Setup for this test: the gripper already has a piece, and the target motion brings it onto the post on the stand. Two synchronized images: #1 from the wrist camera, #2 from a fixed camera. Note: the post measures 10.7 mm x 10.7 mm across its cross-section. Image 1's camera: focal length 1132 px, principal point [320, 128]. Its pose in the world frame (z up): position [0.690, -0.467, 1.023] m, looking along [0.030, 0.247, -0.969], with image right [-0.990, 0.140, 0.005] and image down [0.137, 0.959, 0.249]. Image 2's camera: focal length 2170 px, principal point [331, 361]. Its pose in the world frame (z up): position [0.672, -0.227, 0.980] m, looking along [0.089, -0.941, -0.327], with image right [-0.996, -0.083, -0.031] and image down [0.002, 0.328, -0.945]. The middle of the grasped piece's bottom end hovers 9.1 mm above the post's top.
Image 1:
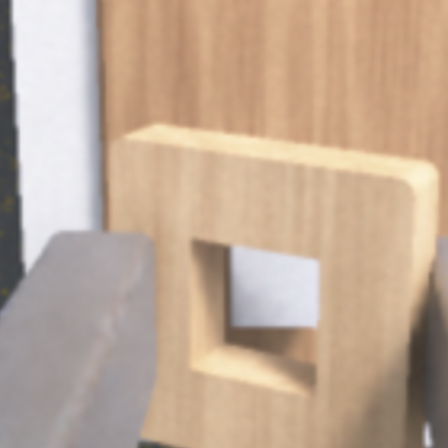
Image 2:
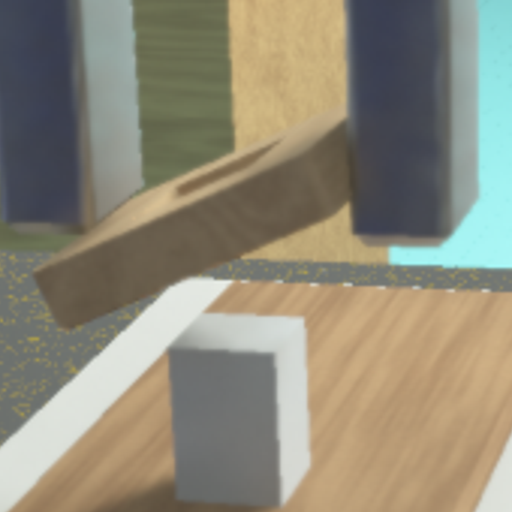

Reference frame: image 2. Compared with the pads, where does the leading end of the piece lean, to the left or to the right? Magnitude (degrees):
Right, 25 degrees
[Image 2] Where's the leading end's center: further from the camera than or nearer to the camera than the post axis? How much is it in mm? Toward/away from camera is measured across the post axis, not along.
Further, 2.0 mm
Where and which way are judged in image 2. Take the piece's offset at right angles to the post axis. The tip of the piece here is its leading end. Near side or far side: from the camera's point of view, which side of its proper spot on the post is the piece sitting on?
Far side
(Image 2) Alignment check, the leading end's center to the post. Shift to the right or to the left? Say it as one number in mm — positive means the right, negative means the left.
-0.7
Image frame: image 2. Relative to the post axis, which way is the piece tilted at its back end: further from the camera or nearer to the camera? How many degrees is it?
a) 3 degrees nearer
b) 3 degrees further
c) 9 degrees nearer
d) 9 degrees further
d
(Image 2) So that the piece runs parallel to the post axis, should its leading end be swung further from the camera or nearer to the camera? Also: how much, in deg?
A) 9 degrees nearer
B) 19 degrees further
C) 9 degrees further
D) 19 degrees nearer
C
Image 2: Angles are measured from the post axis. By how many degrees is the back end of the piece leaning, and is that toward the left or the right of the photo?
23°, toward the left.
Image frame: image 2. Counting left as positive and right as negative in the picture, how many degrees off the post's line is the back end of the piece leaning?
23°
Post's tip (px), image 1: [284, 278]
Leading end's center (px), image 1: [283, 293]
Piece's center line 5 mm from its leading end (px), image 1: [258, 312]
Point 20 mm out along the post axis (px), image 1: [278, 366]
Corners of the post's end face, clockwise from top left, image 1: [232, 228], [338, 230], [335, 327], [232, 325]
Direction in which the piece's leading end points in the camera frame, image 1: [0.41, -0.20, 0.89]
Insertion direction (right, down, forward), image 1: [-0.01, -0.25, 0.97]
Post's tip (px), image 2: [237, 332]
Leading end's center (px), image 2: [239, 235]
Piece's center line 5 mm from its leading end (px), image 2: [216, 188]
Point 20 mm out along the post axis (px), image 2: [227, 129]
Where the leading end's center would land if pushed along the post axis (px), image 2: [243, 325]
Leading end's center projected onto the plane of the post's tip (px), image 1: [285, 258]
